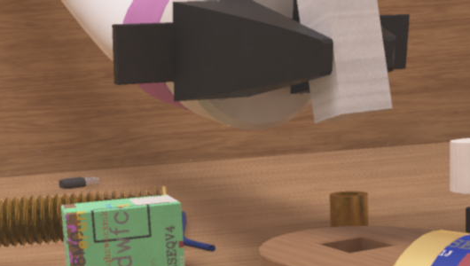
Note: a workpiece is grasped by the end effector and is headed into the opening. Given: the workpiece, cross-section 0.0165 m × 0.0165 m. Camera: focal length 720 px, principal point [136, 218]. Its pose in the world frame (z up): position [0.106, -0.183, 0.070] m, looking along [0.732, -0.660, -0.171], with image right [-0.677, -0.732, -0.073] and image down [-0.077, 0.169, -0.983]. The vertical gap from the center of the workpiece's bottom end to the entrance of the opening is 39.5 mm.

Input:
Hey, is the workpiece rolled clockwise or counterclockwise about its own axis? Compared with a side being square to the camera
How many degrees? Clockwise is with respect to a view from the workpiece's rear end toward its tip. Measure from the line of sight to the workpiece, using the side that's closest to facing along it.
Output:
32° counterclockwise
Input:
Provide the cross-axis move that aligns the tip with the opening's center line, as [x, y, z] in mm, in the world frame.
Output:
[0.2, -0.9, 0.0]
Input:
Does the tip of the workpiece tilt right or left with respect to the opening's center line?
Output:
Right
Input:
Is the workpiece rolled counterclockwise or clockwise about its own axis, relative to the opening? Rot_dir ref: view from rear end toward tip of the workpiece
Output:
Clockwise
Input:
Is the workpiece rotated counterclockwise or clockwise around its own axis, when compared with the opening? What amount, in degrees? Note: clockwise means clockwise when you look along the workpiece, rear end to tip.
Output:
5° clockwise
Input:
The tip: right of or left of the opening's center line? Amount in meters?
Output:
0.0002 m left
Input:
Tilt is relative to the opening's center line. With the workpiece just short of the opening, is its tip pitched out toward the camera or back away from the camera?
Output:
Out toward the camera
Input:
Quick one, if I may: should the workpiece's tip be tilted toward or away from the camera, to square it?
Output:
Away
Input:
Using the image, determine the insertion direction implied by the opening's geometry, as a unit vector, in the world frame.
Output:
[0.00, 0.00, -1.00]
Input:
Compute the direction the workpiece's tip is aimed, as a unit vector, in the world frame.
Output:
[-0.17, 0.07, -0.98]
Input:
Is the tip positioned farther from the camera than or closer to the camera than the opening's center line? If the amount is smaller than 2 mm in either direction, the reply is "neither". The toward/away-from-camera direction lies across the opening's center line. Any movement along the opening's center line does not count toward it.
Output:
neither
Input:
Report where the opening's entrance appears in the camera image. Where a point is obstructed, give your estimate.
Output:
[356, 243]
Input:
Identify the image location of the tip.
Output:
[352, 116]
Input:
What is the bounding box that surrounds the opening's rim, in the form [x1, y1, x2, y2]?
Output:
[316, 235, 397, 252]
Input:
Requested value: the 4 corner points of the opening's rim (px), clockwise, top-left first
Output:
[316, 242], [361, 235], [397, 244], [350, 252]
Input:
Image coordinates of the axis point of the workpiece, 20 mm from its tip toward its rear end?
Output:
[343, 50]
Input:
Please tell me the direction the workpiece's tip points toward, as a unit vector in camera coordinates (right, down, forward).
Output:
[0.14, 0.99, 0.00]
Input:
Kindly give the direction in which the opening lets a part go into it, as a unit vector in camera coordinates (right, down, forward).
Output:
[0.07, 0.98, 0.17]
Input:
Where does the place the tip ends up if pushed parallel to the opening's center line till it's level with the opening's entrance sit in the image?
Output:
[355, 244]
